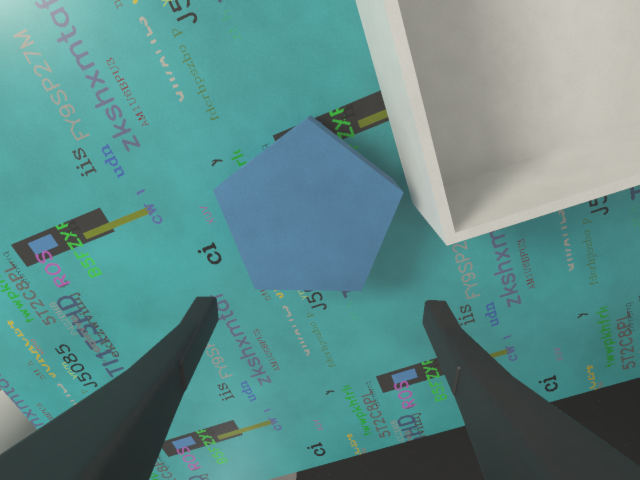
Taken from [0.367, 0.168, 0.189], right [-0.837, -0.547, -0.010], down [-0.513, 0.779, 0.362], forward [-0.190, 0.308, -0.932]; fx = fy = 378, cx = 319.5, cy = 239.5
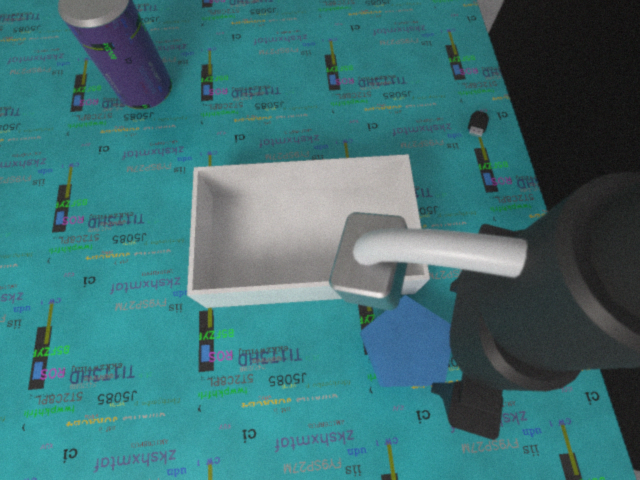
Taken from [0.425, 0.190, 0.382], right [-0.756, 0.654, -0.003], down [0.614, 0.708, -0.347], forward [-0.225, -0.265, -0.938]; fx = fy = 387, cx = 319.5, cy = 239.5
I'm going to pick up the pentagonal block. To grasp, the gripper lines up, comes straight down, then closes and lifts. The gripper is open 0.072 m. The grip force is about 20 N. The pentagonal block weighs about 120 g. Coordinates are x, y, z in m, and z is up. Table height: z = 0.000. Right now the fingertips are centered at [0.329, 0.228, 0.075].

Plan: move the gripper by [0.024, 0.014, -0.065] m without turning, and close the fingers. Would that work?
No.
